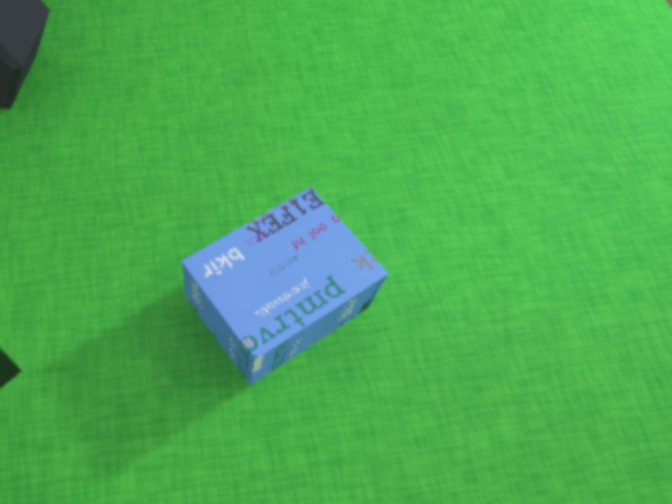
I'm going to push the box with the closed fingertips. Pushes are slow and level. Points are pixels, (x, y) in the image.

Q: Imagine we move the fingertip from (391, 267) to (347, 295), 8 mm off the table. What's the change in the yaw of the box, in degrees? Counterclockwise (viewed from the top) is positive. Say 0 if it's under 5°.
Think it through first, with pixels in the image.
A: In the image, it goes mostly left.
The center of mass is at (280, 286). Projected to the push's height, it's at (279, 293).
The push's line passes below the center of mass.
Pushing left, below the center of mass, turns it clockwise.
Answer: -11
